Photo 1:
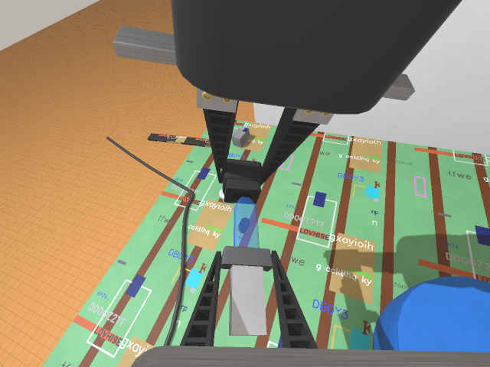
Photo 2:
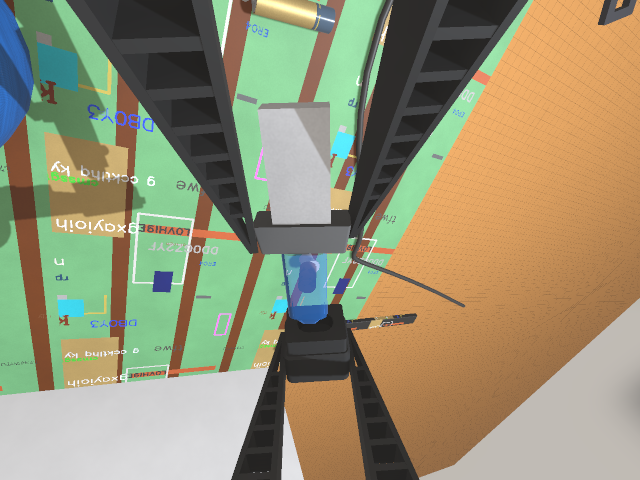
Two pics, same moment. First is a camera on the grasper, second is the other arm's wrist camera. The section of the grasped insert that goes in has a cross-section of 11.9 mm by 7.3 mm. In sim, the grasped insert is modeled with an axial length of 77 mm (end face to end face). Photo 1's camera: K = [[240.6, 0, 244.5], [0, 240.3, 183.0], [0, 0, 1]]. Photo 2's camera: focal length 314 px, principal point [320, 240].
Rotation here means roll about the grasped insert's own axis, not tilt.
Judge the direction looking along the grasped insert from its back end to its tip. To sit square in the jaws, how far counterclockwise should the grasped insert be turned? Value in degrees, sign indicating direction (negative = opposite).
14
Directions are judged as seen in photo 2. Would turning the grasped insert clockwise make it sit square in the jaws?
no
